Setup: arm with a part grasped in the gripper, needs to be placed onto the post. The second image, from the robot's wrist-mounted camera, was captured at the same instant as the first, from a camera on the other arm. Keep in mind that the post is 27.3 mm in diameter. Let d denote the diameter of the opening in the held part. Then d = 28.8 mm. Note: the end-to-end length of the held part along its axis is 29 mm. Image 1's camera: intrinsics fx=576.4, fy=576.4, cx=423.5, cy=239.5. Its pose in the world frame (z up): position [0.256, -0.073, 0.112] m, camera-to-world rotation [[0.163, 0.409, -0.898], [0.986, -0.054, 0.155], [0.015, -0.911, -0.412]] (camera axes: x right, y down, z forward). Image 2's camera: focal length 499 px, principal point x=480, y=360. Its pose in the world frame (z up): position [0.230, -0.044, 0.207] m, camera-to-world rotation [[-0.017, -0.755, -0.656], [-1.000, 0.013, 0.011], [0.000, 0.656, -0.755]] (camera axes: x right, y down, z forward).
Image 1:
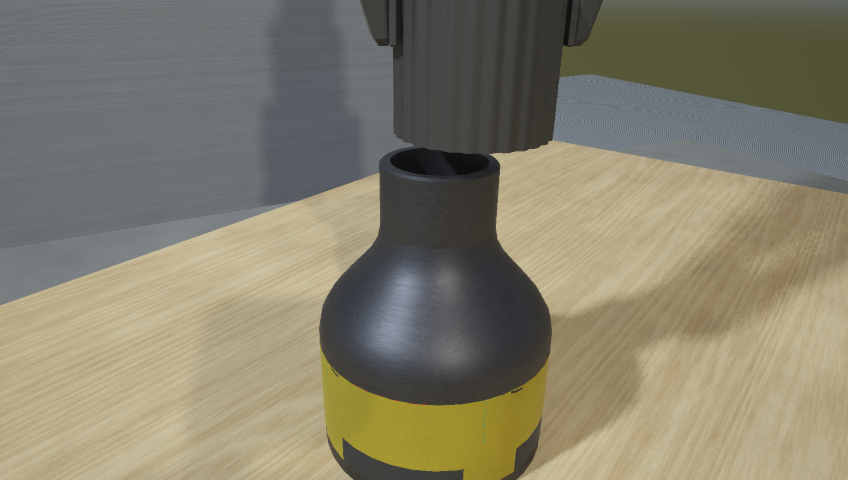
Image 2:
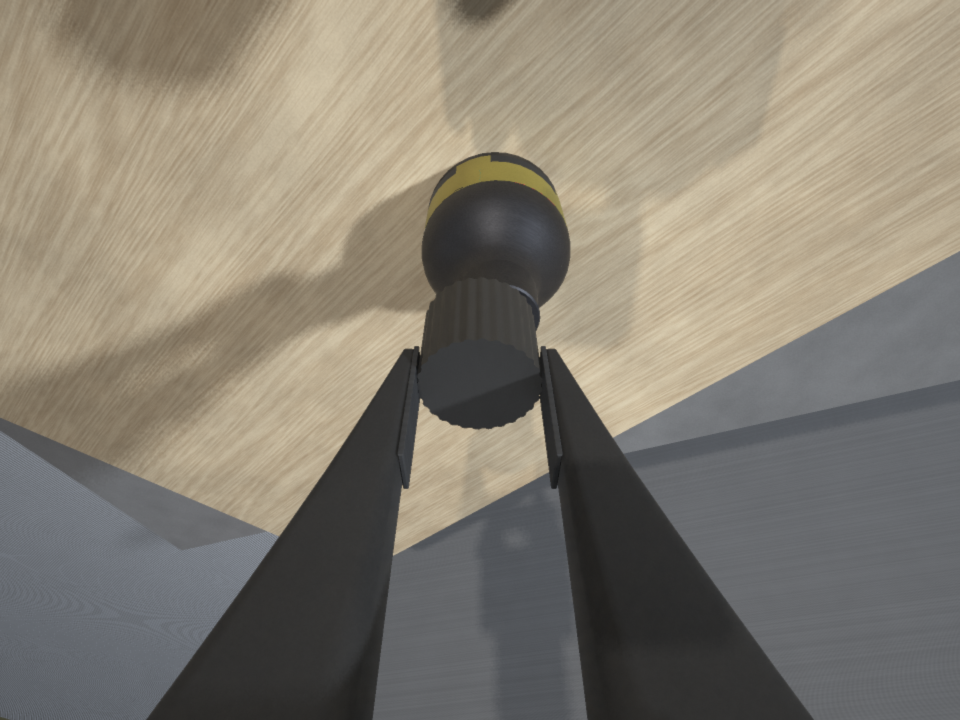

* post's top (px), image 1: x=439, y=160
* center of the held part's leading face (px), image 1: x=472, y=132
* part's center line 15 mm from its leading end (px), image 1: x=476, y=60
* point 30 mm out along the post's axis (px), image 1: x=443, y=18
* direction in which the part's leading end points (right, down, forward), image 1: [-0.01, 0.91, 0.41]
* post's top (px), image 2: x=499, y=320
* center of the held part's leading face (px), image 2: x=479, y=324
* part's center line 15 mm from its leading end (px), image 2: x=479, y=355
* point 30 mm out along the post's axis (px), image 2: x=502, y=383
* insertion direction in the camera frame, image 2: [0.00, -0.66, 0.75]
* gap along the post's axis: 7.2 mm
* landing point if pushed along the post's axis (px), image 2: x=479, y=310
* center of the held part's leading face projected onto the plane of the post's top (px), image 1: x=471, y=164

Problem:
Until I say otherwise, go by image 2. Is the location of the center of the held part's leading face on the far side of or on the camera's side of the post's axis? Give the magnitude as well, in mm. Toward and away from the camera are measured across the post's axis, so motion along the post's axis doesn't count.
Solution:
4.0 mm to the camera's side

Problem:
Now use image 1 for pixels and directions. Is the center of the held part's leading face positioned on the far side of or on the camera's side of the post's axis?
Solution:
camera's side
